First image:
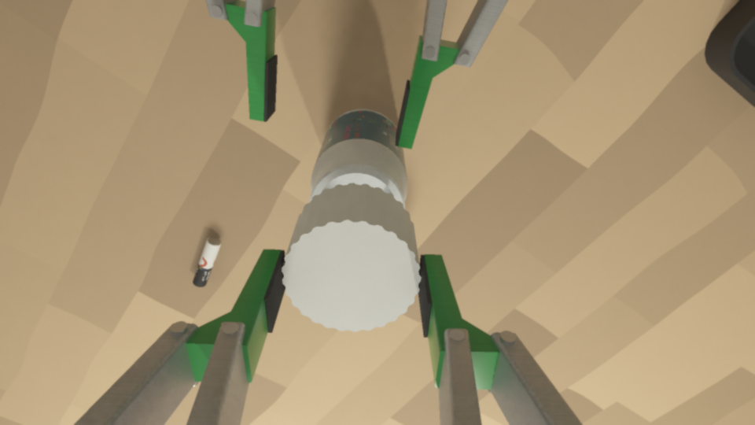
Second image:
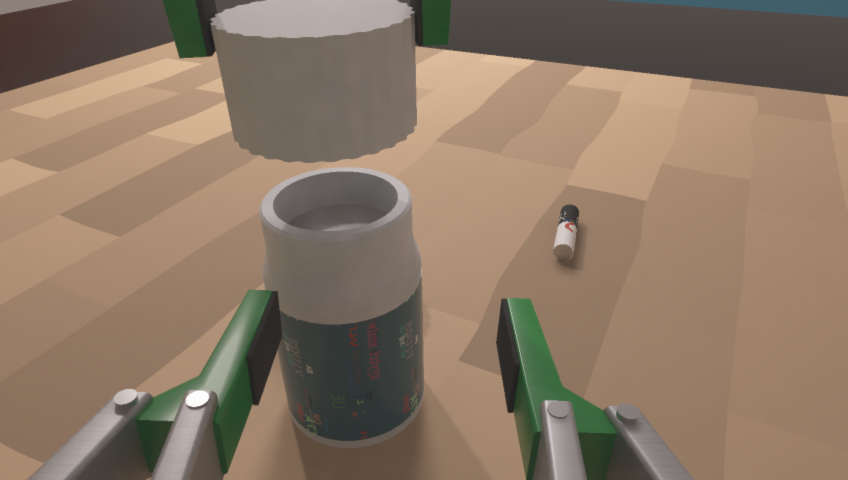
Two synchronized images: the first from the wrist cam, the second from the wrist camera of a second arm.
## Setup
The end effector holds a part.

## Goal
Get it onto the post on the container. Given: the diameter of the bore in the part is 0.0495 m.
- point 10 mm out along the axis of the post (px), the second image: x=333, y=169
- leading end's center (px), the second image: x=326, y=124
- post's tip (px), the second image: x=336, y=198
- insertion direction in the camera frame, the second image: [0.01, 0.84, 0.54]
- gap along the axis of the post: 24 mm
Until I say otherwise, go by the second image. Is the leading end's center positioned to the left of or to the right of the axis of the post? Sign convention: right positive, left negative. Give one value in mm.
0
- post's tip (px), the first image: x=357, y=209
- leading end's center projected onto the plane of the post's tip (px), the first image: x=357, y=210
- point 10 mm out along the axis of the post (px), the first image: x=356, y=219
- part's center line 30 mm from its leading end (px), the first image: x=351, y=278
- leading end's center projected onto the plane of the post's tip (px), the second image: x=334, y=197
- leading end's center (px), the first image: x=355, y=236
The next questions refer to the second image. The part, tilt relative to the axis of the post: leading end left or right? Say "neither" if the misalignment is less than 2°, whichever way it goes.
neither
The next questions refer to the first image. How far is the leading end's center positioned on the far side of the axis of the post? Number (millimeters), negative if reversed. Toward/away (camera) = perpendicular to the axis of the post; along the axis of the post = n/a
1
